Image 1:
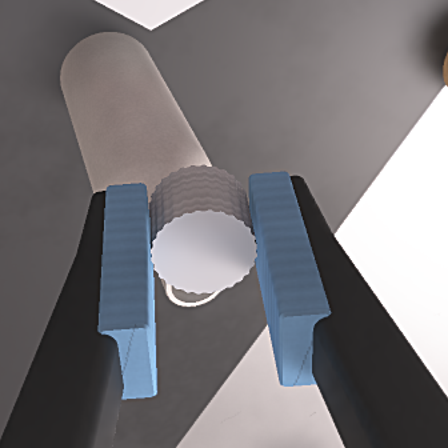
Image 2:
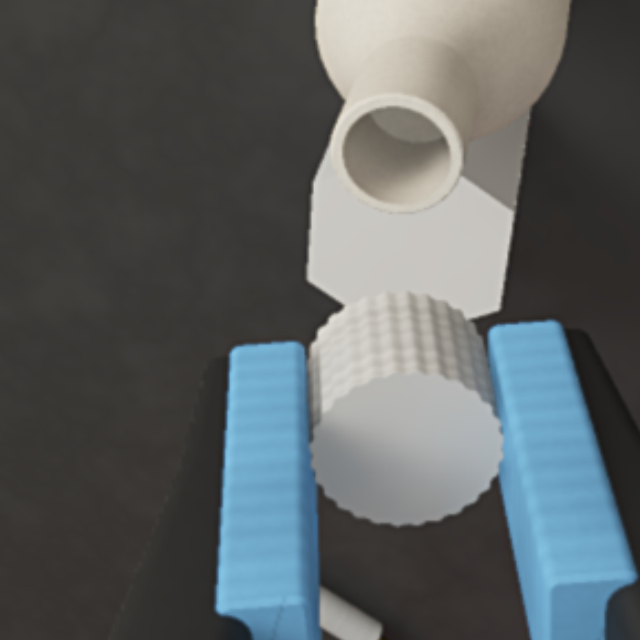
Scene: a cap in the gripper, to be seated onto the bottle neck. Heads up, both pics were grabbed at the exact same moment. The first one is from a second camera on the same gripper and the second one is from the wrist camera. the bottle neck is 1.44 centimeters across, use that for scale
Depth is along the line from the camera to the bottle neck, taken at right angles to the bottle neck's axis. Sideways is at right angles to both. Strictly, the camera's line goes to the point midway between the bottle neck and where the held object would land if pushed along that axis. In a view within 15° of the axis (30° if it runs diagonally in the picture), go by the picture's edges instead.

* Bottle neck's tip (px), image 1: (196, 282)
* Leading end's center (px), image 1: (198, 206)
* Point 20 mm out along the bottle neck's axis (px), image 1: (223, 346)
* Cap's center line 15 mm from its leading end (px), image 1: (204, 253)
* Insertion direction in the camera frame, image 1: [-0.24, -0.48, 0.84]
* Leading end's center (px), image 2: (397, 366)
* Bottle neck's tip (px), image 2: (396, 156)
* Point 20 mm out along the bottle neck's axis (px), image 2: (364, 252)
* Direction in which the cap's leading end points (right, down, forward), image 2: [-0.03, -0.51, 0.86]
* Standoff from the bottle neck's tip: 4.3 mm
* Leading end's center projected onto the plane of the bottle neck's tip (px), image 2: (402, 345)
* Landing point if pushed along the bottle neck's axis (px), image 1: (192, 194)
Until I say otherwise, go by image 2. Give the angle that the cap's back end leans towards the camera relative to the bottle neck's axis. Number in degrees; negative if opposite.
3
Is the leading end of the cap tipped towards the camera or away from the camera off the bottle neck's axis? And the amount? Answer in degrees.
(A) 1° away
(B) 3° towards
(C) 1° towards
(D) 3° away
D
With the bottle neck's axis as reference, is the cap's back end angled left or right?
Right
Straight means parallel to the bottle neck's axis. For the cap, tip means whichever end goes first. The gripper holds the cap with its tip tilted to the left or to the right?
The tip is tilted to the left.
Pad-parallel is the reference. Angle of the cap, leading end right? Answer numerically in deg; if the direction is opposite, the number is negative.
0
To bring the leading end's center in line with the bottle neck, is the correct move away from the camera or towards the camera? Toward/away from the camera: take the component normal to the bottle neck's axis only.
Towards
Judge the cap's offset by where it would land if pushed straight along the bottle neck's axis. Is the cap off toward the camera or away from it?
away
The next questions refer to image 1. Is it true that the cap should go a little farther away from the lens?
Yes
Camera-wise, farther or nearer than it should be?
Nearer
